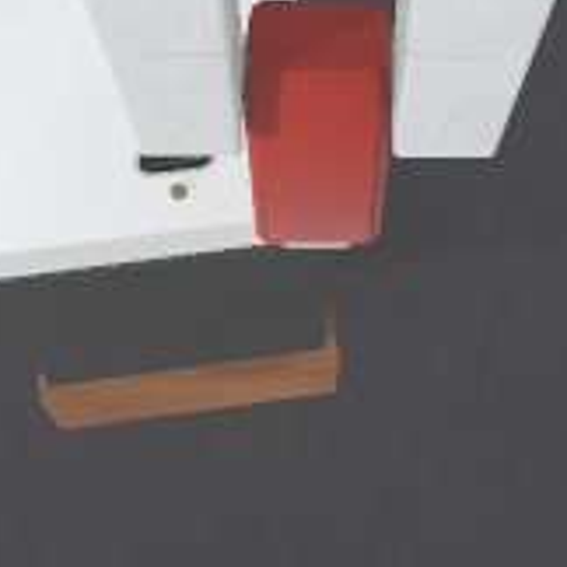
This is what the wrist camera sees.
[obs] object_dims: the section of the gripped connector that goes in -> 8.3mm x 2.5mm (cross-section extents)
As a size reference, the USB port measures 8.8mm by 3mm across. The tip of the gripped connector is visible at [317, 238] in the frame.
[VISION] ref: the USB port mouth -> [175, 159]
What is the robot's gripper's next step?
Swing the gripped connector's rear end 3 deg toward the viewer, pivoting on its tip. Roll it 9 deg anticlockwise, as seen from its rear end. Shift the gripped connector 15.4 mm to the left and 13.8 mm away from the viewer. Then push it straight in.
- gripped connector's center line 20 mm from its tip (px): [317, 155]
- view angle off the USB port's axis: 25 deg
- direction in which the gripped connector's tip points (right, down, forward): [0.01, 0.38, 0.92]
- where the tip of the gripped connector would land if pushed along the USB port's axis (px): [316, 255]
